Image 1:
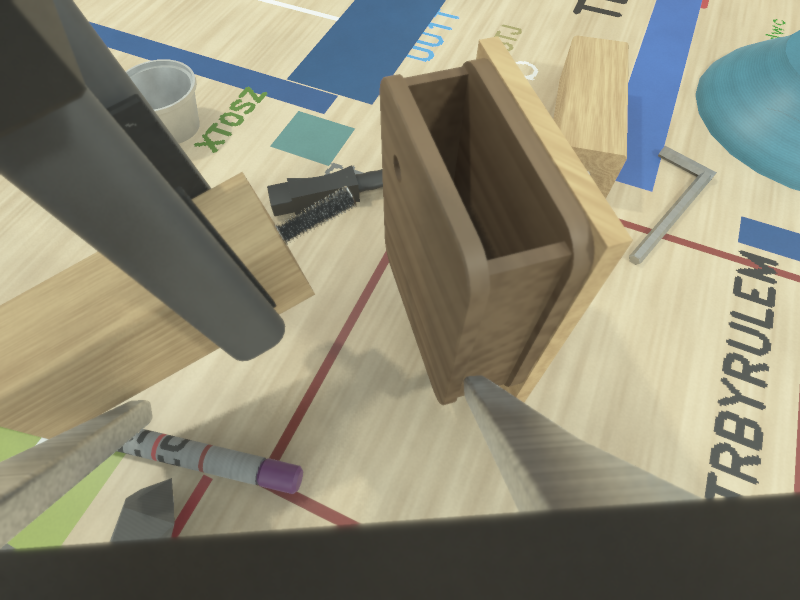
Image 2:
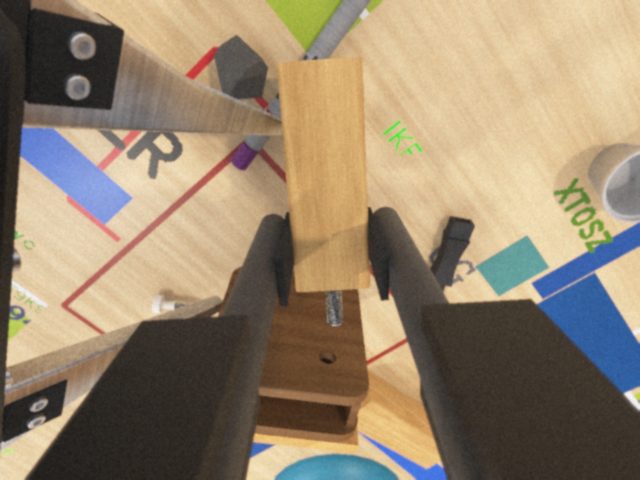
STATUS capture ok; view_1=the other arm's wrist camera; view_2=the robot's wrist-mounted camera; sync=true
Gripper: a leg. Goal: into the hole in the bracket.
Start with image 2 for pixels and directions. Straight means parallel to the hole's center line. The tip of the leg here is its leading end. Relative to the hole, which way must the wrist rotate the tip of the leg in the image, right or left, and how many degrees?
Left, 15 degrees
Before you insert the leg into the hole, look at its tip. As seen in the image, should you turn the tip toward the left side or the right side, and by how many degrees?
The left side, 15 degrees
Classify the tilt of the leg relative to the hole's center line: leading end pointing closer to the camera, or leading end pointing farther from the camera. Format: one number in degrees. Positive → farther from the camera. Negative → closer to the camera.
-7
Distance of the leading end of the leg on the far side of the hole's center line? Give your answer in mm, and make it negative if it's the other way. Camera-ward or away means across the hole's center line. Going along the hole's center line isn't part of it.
7
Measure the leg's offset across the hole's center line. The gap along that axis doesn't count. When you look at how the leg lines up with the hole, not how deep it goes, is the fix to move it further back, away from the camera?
No
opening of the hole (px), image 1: [397, 168]
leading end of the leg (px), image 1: [351, 196]
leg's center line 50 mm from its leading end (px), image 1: [168, 297]
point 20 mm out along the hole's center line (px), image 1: [314, 186]
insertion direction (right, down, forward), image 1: [0.96, -0.24, 0.13]
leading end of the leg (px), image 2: [335, 322]
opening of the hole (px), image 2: [327, 357]
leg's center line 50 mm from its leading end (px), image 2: [327, 192]
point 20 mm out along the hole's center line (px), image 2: [337, 316]
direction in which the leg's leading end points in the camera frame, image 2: [0.07, 0.93, 0.35]
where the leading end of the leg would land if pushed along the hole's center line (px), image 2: [329, 344]
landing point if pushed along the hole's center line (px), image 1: [396, 186]
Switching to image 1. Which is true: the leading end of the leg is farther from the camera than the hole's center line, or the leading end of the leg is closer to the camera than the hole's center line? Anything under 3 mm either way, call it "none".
farther
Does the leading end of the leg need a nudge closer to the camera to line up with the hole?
yes
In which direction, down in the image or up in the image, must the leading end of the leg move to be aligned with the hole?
up
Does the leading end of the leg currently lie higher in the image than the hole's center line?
no
